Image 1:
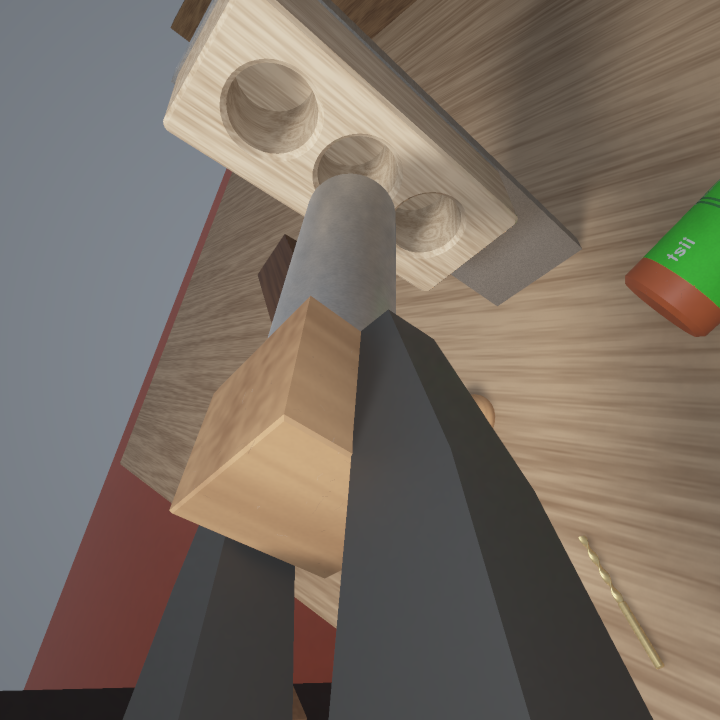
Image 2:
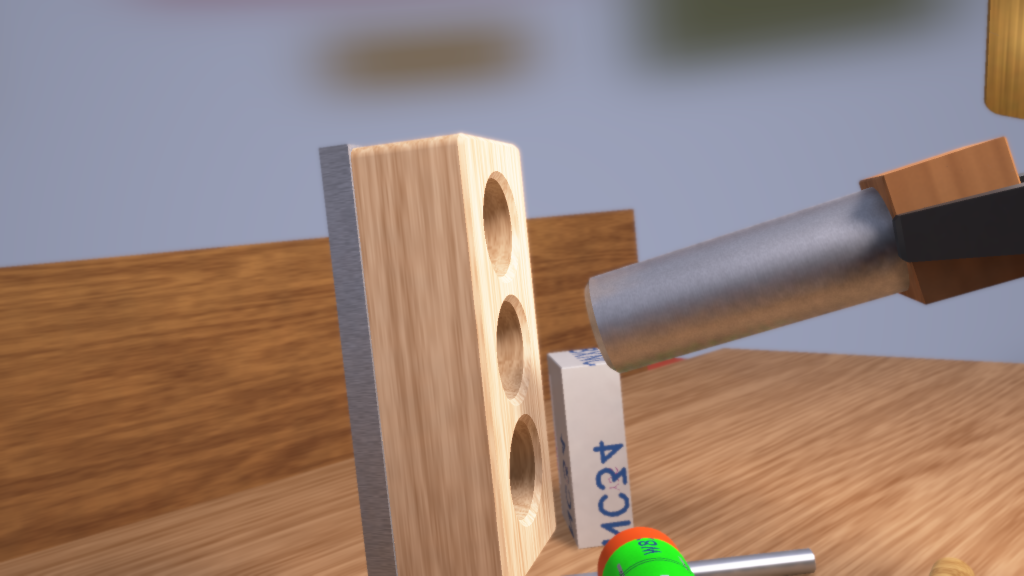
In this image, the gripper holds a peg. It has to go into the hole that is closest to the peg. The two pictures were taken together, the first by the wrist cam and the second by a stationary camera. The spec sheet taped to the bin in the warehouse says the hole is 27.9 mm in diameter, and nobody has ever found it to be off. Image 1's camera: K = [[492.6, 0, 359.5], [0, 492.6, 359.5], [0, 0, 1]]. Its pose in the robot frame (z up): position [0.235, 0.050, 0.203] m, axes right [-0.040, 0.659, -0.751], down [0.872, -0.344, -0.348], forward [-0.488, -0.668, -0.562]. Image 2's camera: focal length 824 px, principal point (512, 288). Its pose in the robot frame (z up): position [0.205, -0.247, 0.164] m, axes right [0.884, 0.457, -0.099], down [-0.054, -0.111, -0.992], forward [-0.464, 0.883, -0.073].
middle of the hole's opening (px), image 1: (358, 177)
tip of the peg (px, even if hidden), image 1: (351, 214)
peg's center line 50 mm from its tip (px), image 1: (337, 309)
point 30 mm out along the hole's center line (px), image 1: (365, 233)
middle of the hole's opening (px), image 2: (514, 349)
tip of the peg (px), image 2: (599, 327)
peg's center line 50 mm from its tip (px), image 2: (782, 271)
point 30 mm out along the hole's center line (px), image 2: (619, 344)
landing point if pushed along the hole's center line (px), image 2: (513, 332)
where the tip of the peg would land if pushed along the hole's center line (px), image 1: (347, 169)

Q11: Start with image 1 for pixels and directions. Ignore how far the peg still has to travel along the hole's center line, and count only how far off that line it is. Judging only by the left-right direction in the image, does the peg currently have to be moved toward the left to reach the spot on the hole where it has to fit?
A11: No

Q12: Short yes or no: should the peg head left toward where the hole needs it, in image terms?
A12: No

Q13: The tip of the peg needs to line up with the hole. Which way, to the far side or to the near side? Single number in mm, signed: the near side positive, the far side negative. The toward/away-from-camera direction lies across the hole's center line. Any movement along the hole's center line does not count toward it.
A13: -3.6

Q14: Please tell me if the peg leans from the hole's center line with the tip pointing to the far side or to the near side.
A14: far side

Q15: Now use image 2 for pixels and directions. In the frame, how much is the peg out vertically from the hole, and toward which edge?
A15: 4.9 mm, toward the top edge

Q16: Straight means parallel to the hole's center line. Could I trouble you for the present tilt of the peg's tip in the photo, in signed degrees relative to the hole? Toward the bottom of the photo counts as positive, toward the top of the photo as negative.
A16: +14°

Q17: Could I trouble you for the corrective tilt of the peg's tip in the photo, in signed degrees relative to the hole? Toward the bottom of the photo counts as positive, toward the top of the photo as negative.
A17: -14°
